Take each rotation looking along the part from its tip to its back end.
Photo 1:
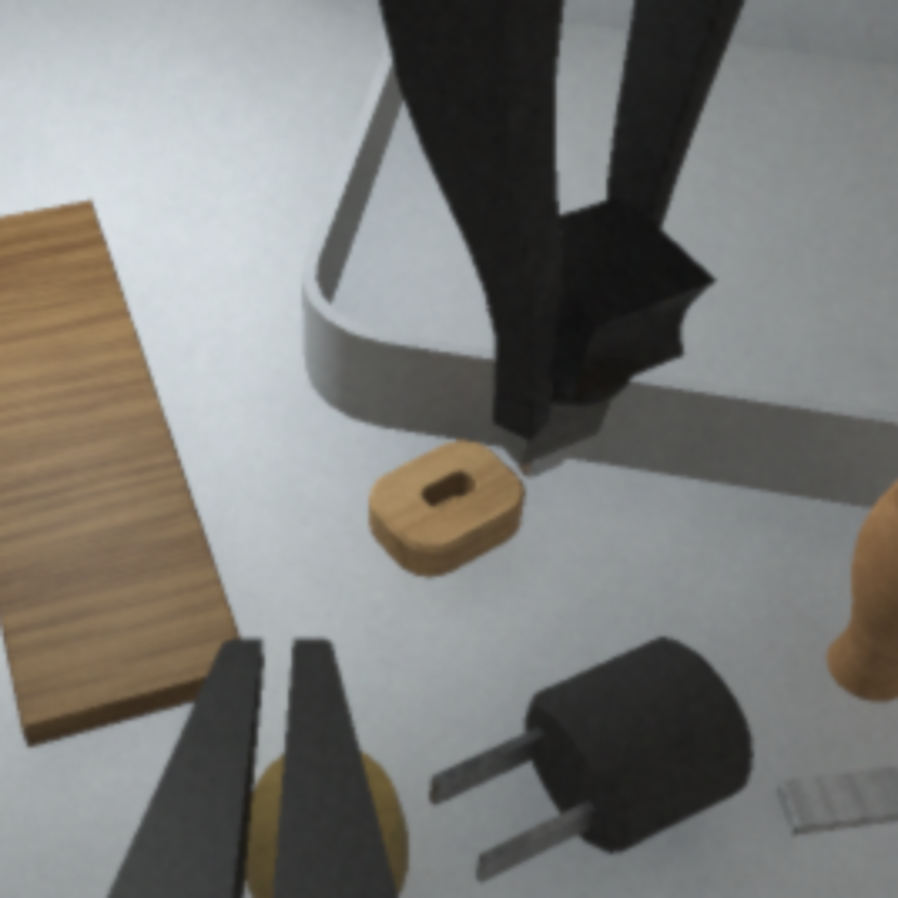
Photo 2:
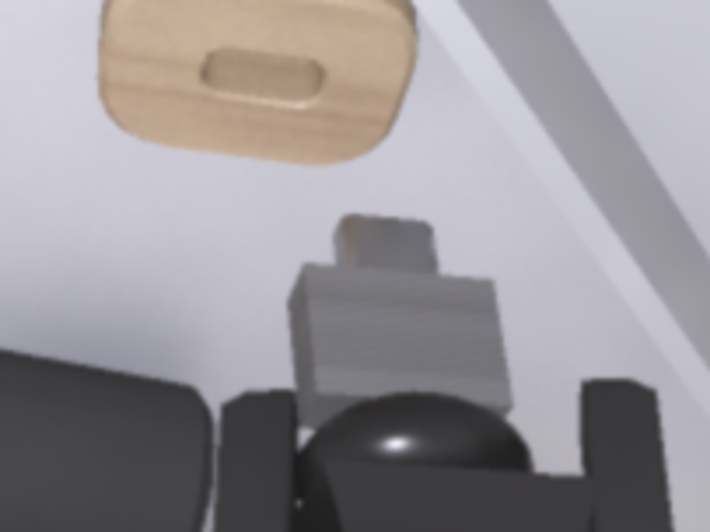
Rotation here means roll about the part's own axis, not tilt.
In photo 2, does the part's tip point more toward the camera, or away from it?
Away
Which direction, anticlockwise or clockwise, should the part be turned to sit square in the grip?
Clockwise
